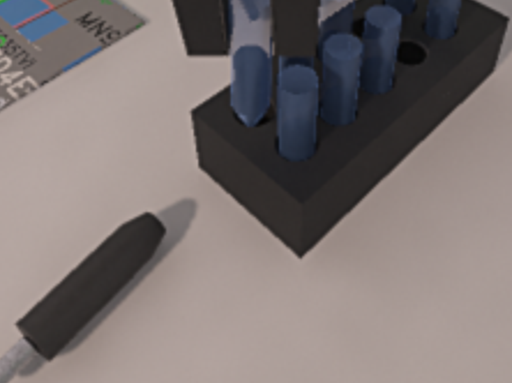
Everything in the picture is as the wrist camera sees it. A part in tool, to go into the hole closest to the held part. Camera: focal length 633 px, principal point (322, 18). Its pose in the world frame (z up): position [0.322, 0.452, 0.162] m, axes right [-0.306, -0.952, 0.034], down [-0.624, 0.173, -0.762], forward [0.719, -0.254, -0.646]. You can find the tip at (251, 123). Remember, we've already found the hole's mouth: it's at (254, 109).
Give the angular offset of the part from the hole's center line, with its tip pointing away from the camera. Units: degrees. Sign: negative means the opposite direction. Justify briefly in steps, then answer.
If it were straight, the part would be seen about 40° from end-on
It's seen about 39° from end-on
Its upper end leans 40 - 39 = 1° nearer to the camera, so its tip points further from the camera
Final answer: 1

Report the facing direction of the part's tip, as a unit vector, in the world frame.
[0.04, 0.03, -1.00]

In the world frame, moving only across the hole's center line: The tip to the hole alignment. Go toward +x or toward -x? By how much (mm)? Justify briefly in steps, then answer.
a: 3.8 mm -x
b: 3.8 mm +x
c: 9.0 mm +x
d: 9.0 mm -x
Move to the right ≈ 1.2 mm, along [-0.18, -0.98, 0.00]
Move further from the camera ≈ 9.4 mm, along [0.98, -0.18, 0.00]
x: 1.2 × -0.18 + 9.4 × 0.98 = 9.0 mm
Final answer: c

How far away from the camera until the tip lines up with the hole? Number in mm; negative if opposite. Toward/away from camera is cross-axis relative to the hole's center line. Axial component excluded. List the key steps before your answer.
Tip at (251, 123), hole at (254, 109)
Gap along the axis ≈ 5.3 mm
Pushed straight in, it lands at (251, 136)
Its miss has a component of 26.3 px nearer to the camera
Scale that way ≈ 2.79 px/mm
Offset = 26.3 / 2.79 = 9.4 mm
Final answer: 9.4

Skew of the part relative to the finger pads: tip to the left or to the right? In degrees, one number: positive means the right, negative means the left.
-4

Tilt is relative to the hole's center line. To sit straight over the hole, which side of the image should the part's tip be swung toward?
Right

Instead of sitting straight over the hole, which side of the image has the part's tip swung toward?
Left

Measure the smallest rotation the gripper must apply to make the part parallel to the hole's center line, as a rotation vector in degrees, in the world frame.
[-2, 2, 0]

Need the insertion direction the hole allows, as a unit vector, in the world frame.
[0.00, 0.00, -1.00]
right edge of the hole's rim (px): (273, 108)
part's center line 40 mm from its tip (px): (250, 10)
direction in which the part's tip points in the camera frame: [-0.07, 0.74, 0.67]
